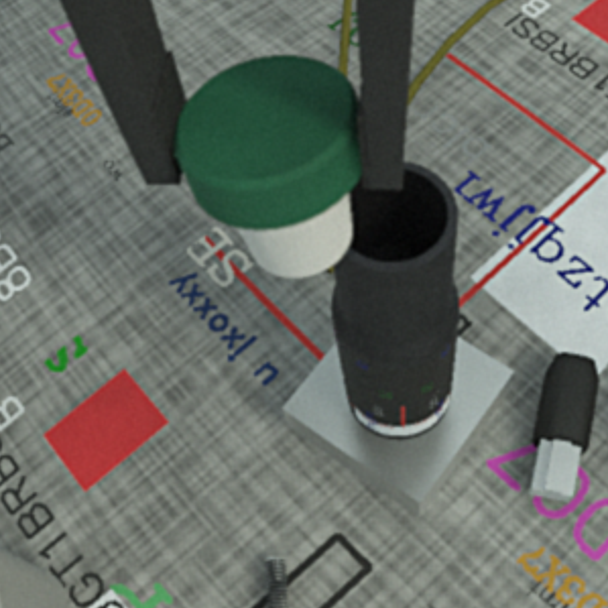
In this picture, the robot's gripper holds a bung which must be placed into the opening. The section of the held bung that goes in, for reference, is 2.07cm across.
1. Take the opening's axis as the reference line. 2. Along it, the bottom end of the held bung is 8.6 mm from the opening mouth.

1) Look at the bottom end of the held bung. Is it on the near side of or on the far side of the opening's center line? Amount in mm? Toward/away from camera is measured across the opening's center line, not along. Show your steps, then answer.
Bottom at [300, 235], opening at [391, 213]
Gap along the axis ≈ 8.6 mm
Pushed straight in, it lands at [305, 260]
Its miss has a component of 36.4 px to the near side
Scale that way ≈ 4.57 px/mm
Offset = 36.4 / 4.57 = 8.0 mm
Answer: Near side, 8.0 mm
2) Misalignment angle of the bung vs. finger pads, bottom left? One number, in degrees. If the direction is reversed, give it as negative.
-6
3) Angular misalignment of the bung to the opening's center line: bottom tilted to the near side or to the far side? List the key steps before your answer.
If it were straight, the bung would be seen about 33° from end-on
It's seen about 40° from end-on
Its upper end leans 40 - 33 = 7° to the far side, so its bottom points to the near side
Answer: Near side
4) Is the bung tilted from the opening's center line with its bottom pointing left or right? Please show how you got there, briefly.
Bottom at [300, 235]
20 mm back along its center line: [276, 157]
If it were straight, that would be at [287, 167]
The difference has a component of 10.1 px left
At about 6.33 px/mm, that's 10.1 / 6.33 = 1.6 mm
Its upper end leans asin(1.6 / 20) = 5° that way, so its bottom points right
Answer: Right
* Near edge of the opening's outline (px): [399, 262]
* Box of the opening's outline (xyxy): [335, 167, 448, 262]
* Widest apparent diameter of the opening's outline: 113 px
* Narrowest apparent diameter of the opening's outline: 95 px
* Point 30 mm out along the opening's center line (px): [388, 111]
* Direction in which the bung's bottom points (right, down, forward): [0.07, 0.64, 0.77]
